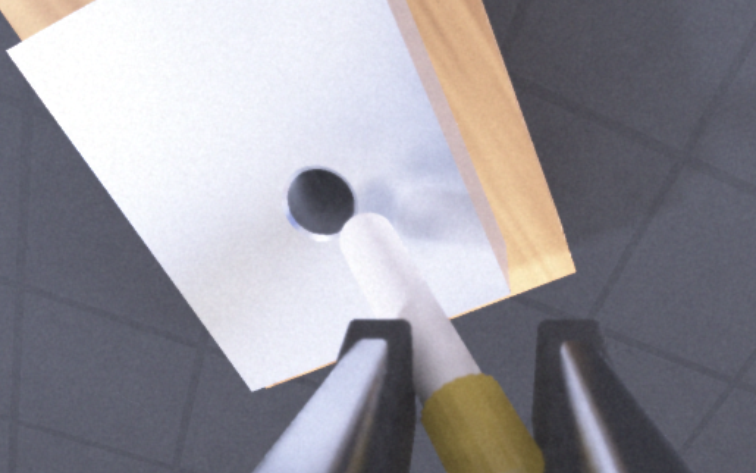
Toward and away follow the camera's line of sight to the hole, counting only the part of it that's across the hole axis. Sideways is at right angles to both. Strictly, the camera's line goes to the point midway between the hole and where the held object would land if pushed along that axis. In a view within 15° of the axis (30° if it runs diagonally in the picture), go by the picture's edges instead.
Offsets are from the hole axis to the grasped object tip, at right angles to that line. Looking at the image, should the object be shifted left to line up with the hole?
Yes

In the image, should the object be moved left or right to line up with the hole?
Left

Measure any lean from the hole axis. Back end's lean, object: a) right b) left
a
